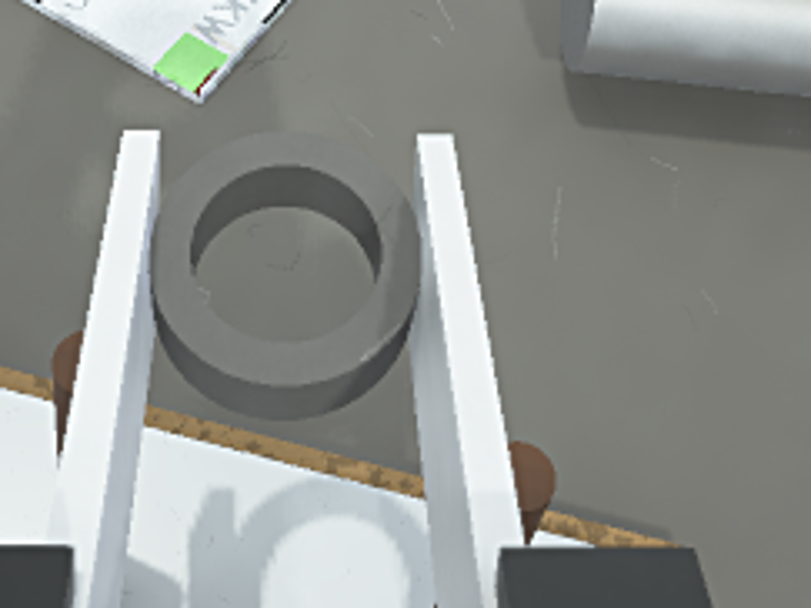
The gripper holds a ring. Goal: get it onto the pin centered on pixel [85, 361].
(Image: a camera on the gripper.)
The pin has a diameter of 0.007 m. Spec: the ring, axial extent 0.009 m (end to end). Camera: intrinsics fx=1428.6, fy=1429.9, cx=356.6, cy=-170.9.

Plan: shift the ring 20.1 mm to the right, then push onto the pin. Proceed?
No. That move goes the wrong way. Tilt the ring's upper end 2.8° to the right and 4.3° away from the viewer, pivoting on its leading end. Shift the ring 20.1 mm to the left. Then push it straight on.
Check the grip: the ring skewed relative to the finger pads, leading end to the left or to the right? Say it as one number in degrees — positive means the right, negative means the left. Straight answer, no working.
0.0
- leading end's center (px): (284, 289)
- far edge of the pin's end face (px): (89, 330)
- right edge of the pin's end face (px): (119, 362)
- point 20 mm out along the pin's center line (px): (82, 258)
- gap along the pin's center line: 10.2 mm
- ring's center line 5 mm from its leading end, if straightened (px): (288, 263)
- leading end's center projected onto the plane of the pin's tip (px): (277, 339)
